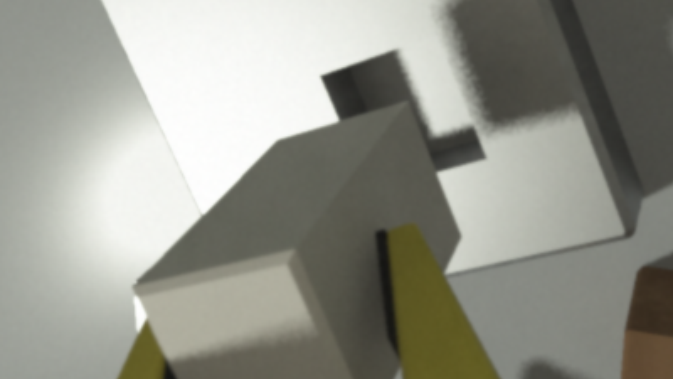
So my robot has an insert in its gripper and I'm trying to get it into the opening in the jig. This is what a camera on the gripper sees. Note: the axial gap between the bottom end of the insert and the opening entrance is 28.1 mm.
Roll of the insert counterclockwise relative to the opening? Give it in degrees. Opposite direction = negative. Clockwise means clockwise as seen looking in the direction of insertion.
-1.6
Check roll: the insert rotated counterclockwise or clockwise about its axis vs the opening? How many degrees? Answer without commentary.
1.6° clockwise
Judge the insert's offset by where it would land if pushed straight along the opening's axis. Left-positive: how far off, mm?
-3 mm
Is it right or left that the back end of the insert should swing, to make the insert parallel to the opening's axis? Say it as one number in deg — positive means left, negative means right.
1.6
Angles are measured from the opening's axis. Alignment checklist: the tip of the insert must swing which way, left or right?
right
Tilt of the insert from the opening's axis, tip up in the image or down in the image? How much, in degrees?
1.0° up
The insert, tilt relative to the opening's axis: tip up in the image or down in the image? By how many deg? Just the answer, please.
1.0° up
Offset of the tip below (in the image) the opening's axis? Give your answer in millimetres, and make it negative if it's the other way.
2
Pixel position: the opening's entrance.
[401, 116]
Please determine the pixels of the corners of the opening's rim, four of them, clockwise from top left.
[319, 75], [436, 34], [487, 158], [369, 191]
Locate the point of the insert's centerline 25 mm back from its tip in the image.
[321, 252]
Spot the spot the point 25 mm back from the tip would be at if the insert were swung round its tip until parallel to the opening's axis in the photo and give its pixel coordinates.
[317, 248]
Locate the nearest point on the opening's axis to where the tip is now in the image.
[353, 171]
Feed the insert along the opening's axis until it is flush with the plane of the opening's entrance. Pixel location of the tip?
[415, 127]
